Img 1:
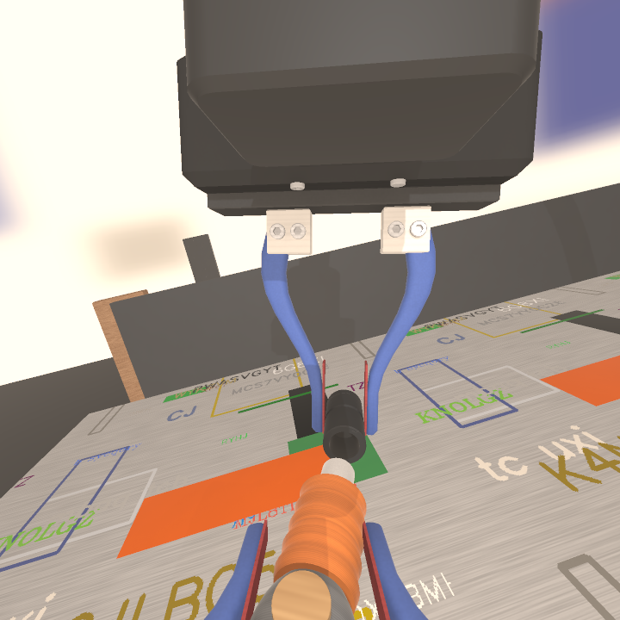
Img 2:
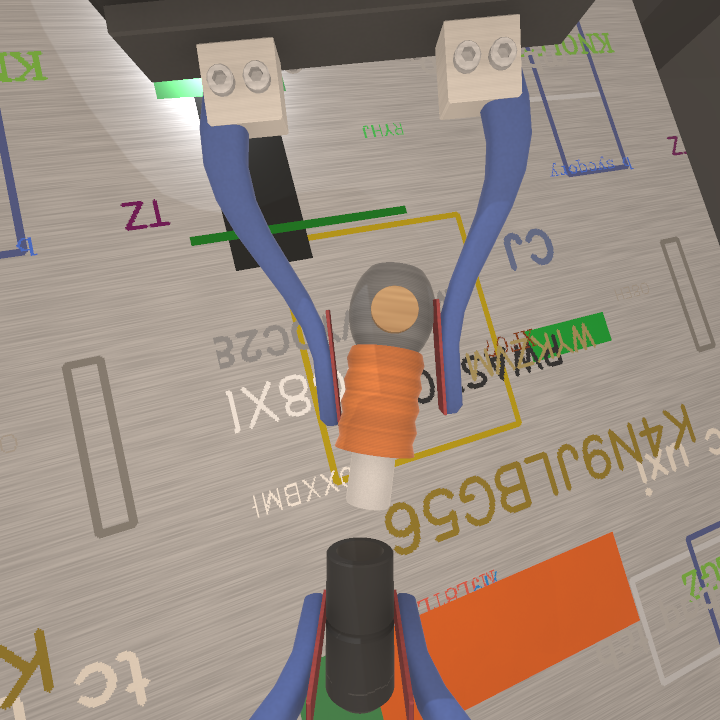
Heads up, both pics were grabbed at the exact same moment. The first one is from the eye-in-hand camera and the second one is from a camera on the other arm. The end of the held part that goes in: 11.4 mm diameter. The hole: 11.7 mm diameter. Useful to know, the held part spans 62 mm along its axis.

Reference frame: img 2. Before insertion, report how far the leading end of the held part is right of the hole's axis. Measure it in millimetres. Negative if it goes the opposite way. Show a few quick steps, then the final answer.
Tip at (367, 503), hole at (360, 550)
Gap along the axis ≈ 10.2 mm
Pushed straight in, it lands at (367, 544)
Its miss has a component of 7.7 px right
Scale that way ≈ 3.98 px/mm
Offset = 7.7 / 3.98 = 1.9 mm
=> 1.9
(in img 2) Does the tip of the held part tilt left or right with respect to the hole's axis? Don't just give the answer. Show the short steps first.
Tip at (367, 503)
50 mm back along its center line: (391, 315)
If it were straight, that would be at (367, 312)
The difference has a component of 24.3 px right
At about 3.68 px/mm, that's 24.3 / 3.68 = 6.6 mm
Its back end leans asin(6.6 / 50) = 8° that way, so its tip points left
=> left
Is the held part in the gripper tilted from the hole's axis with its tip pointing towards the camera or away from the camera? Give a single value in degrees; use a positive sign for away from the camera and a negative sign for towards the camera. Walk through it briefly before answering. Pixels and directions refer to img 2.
If it were straight, the held part would be seen about 73° from end-on
It's seen about 76° from end-on
Its back end leans 76 - 73 = 3° away from the camera, so its tip points towards the camera
=> -3
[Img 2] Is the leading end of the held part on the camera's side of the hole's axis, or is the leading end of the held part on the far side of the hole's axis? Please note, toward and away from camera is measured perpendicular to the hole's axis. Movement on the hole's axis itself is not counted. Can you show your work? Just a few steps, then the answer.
Img 2: tip at (367, 503), hole at (360, 550)
Img 1: tip at (338, 471), hole at (344, 445)
Let g be the gap along the axis, d the offset away from img 2's camera, and s the offset to the right in img 2
s ≈ 1.9 mm
In img 2 it looks 10.6 mm out along the axis: 0.92 g + 0.39 d = 10.6
In img 1 it looks 8.4 mm out along the axis: 0.57 g + 0.82 d - 0.02 s = 8.4
Solving: g = 10.2 mm, d = 3.2 mm
=> far side
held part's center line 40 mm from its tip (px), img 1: (312, 597)
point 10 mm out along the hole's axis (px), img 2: (360, 508)
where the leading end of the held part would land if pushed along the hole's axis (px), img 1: (339, 452)
